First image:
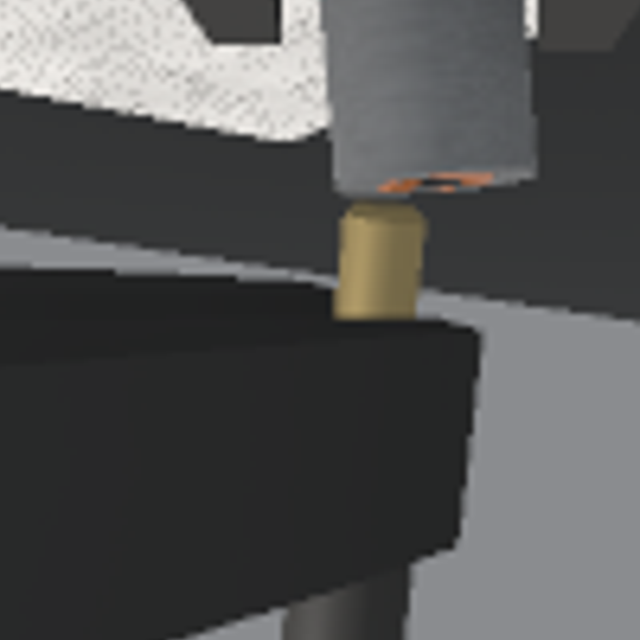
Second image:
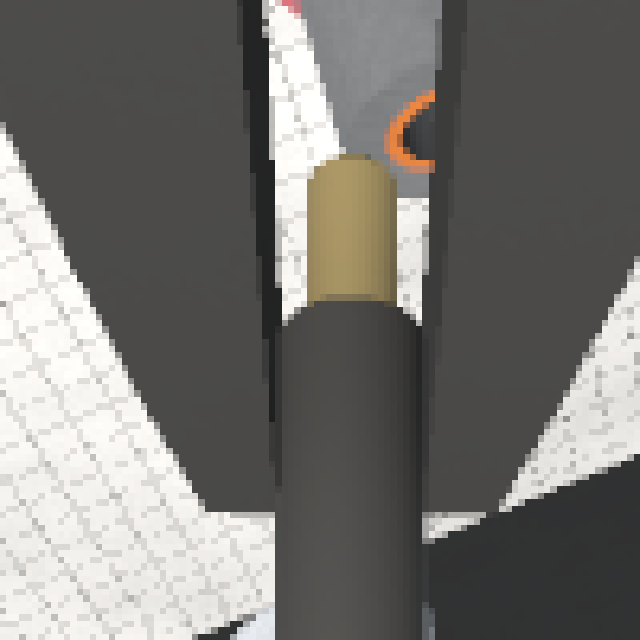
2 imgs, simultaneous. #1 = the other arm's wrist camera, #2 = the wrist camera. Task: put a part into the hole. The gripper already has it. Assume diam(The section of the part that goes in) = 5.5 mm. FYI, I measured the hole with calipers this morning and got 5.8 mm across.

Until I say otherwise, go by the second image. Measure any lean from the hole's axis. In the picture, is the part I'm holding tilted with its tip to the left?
No

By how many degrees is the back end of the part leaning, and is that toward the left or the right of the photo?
15°, toward the left.

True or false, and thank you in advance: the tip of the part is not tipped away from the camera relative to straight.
False

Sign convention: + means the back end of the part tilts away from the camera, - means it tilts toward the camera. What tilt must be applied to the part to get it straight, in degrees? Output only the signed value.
+3
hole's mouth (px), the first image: (436, 182)
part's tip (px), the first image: (386, 204)
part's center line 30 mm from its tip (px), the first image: (344, 627)
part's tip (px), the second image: (352, 173)
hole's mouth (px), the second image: (445, 127)
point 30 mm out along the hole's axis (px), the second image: (582, 574)
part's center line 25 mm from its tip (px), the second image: (350, 555)
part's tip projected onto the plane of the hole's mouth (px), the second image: (349, 163)
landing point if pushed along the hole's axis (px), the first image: (385, 194)
